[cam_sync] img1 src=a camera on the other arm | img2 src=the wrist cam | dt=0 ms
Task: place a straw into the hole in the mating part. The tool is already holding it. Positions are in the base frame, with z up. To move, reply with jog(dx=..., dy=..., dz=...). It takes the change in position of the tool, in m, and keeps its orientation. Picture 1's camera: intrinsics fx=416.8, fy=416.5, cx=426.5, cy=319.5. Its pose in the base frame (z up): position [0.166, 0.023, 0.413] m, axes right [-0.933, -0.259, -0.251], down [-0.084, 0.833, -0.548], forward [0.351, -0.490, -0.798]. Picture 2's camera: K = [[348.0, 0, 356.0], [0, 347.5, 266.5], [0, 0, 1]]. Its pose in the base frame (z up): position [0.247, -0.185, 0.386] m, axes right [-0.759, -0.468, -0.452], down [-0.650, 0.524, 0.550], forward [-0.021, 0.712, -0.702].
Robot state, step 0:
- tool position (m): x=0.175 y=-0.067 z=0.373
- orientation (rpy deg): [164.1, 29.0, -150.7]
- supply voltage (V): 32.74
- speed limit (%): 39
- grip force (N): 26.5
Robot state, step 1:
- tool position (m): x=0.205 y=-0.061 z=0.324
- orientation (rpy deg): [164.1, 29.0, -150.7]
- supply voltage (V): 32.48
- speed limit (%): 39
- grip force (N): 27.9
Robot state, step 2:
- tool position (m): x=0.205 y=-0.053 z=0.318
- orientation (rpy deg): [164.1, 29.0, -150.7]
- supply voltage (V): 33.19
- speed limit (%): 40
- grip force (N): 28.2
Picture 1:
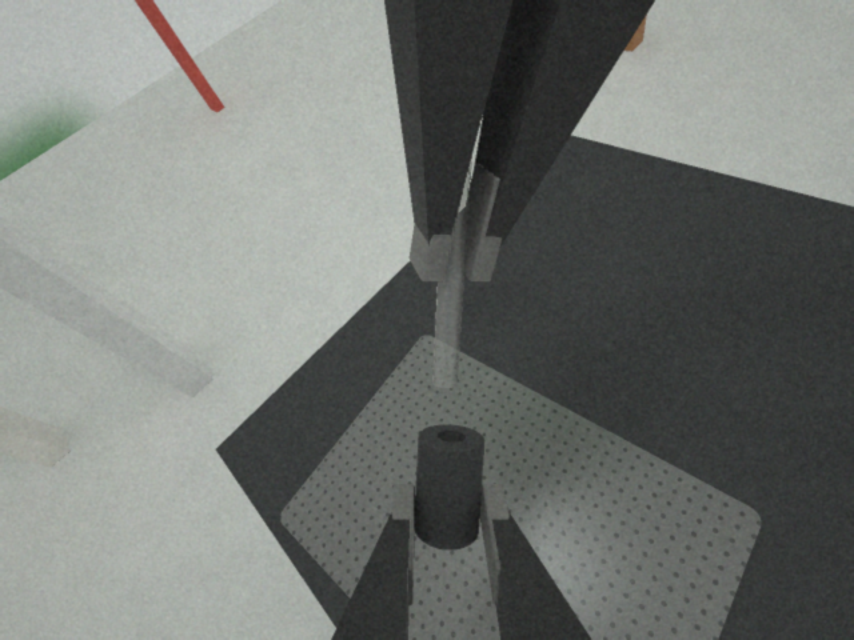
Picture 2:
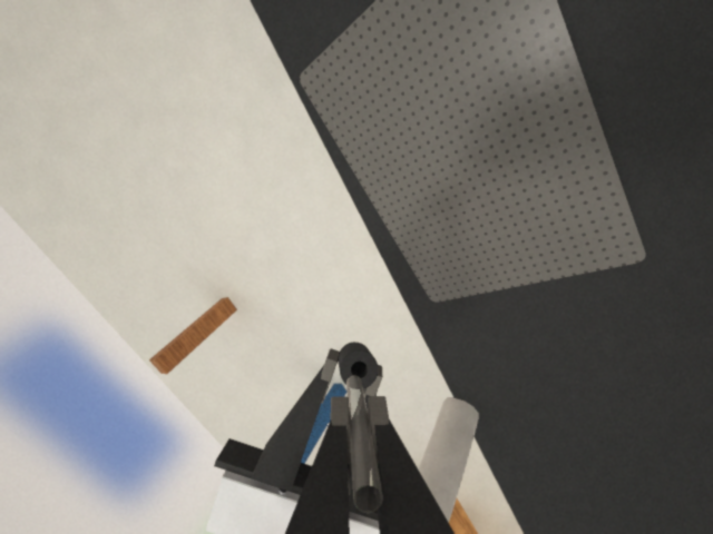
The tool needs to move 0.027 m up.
jog(dx=0.000, dy=0.000, dz=0.027)
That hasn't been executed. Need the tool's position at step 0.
x=0.175 y=-0.067 z=0.373
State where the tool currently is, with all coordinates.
x=0.205 y=-0.053 z=0.318
